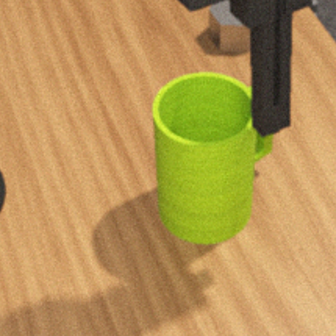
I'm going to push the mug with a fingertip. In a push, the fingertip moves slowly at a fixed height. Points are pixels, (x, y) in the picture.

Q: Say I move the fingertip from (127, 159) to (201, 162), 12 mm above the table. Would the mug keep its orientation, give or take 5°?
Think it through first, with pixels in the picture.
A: In the picture, it goes mostly right.
The center of mass is at (211, 161). Projected to the push's height, it's at (211, 191).
The push's line passes above the center of mass.
Pushing right, above the center of mass, turns it clockwise.
Answer: No
